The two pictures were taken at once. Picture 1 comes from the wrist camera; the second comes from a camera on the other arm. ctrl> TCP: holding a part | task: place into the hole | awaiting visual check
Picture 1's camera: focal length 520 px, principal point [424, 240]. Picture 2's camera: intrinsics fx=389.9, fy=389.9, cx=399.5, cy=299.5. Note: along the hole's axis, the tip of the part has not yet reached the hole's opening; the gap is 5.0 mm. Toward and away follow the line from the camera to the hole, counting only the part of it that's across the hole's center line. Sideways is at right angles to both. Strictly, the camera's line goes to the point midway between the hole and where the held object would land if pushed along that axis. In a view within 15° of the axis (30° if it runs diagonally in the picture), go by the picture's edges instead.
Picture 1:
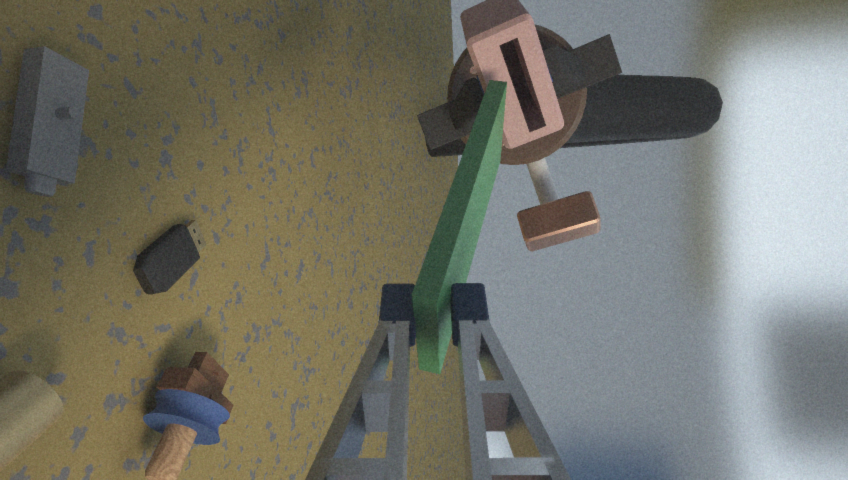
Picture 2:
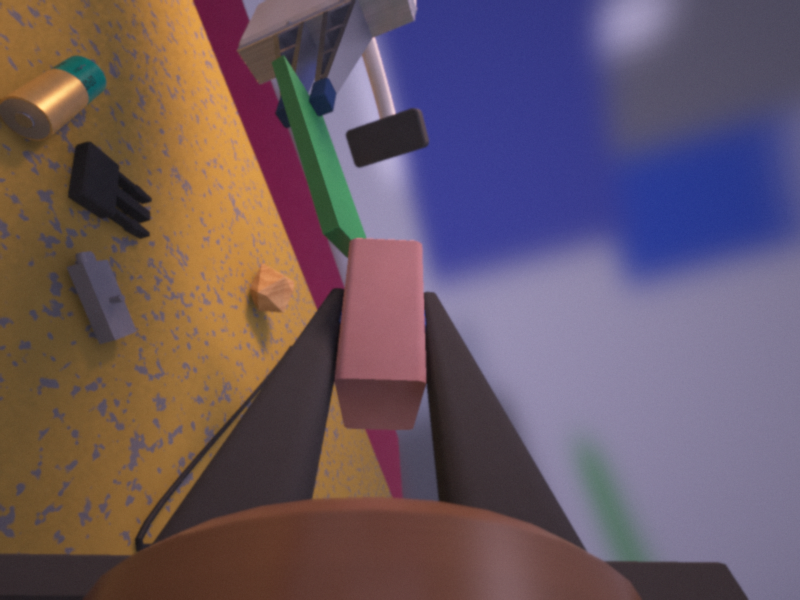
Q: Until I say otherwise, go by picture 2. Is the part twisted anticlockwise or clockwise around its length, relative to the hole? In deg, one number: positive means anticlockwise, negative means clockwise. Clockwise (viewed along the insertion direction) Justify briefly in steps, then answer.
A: Across its tip, its midline runs from [345, 257] to [360, 249]
Matched to the hole, that would run from [345, 255] to [361, 251]
So it's rolled about 23° clockwise
Answer: -23
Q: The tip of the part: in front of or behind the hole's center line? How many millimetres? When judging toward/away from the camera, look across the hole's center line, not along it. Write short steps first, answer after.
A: Picture 2: tip at [353, 253], hole at [389, 276]
Picture 1: tip at [495, 122], hole at [523, 87]
Let g be the gap along the axis, d the offset away from picture 2's camera, and s the offset to the right in picture 2
s ≈ -14.4 mm
In picture 2 it looks 8.2 mm out along the axis: 0.8 g - 0.6 d - 0.04 s = 8.2
In picture 1 it looks 6.6 mm out along the axis: 0.35 g - 0.94 d + 0.06 s = 6.6
Solving: g = 5.0 mm, d = -6.1 mm
Answer: 6.1 mm in front
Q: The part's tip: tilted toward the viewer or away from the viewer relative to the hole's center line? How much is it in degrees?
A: 6 degrees away
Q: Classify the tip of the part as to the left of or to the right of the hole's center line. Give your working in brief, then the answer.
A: Tip at [353, 253], hole at [389, 276]
Gap along the axis ≈ 5.0 mm
Pushed straight in, it lands at [352, 263]
Its miss has a component of 38.4 px to the left
Scale that way ≈ 2.68 px/mm
Offset = 38.4 / 2.68 = 14.3 mm
Answer: left
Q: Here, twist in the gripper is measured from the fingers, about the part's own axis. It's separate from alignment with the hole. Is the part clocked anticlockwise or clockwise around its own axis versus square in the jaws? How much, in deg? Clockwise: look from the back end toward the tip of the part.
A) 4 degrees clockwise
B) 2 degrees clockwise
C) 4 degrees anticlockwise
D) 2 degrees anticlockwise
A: D
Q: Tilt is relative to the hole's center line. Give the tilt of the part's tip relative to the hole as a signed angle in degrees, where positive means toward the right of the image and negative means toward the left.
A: +20°
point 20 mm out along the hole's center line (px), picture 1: [532, 106]
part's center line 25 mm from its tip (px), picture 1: [482, 163]
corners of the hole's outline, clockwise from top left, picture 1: [499, 45], [517, 37], [546, 125], [529, 132]
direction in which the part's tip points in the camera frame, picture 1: [0.27, -0.72, 0.64]
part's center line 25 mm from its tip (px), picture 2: [336, 203]
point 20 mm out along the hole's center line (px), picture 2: [391, 237]
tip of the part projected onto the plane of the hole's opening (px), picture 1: [494, 117]
